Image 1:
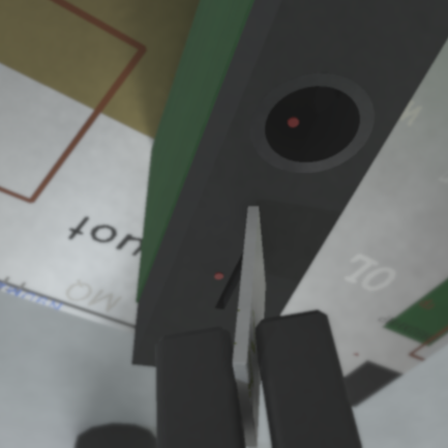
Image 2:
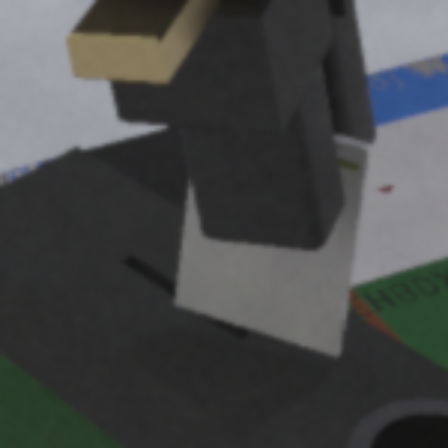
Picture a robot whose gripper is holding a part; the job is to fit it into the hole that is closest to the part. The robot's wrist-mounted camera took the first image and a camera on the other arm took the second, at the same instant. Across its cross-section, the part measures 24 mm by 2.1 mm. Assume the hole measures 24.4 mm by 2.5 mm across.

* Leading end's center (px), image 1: (257, 246)
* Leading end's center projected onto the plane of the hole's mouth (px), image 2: (256, 342)
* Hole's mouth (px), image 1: (235, 277)
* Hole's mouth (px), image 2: (184, 296)
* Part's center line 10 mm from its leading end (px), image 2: (264, 265)
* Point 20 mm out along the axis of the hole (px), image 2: (185, 182)
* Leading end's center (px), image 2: (256, 327)

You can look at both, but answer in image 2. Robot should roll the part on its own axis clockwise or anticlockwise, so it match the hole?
clockwise

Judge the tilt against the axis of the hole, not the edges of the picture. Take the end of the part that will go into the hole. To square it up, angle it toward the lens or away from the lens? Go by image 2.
Away from the lens

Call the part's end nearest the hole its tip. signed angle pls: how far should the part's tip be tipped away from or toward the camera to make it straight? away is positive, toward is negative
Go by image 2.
+8°
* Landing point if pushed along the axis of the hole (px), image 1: (255, 237)

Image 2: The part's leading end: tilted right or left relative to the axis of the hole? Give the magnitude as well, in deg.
Left, 6 deg

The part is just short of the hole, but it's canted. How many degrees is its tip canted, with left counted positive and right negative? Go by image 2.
+6°
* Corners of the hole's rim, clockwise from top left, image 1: (247, 241), (258, 243), (224, 309), (214, 308)

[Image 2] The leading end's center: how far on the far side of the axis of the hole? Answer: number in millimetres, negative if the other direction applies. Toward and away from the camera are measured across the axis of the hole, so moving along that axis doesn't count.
-9.4

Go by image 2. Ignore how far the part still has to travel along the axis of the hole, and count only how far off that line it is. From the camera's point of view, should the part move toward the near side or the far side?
Toward the far side.

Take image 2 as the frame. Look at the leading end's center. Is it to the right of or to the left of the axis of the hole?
Right

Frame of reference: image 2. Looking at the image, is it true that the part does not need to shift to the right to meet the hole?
Yes
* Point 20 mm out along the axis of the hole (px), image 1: (243, 366)
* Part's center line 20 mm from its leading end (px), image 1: (250, 336)

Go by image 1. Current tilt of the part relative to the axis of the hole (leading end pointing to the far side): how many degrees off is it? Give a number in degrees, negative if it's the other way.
3

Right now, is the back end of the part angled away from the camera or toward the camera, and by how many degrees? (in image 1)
Toward the camera, 3 degrees

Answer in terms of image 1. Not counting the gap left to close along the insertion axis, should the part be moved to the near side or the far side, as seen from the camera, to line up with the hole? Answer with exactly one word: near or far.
far

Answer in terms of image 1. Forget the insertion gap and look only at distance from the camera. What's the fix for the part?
Move it away from the camera.
